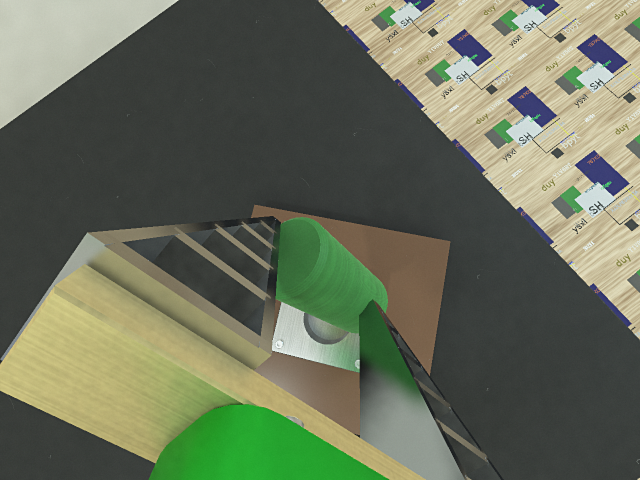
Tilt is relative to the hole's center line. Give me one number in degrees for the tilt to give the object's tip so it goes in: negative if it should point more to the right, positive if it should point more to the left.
+23.3°
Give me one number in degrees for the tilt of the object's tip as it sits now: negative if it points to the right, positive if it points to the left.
-23.3°
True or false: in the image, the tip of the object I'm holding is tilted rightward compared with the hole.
True
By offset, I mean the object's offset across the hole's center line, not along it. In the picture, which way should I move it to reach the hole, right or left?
left
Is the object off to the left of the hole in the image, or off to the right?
It's off to the right.
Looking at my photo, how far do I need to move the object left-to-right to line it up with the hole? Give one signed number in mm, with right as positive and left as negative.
-20.1 mm
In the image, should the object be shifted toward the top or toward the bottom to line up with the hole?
Toward the bottom
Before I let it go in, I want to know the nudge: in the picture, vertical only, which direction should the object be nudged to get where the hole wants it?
Down
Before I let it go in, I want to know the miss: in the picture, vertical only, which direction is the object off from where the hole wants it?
Up
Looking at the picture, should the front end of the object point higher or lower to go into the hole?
higher
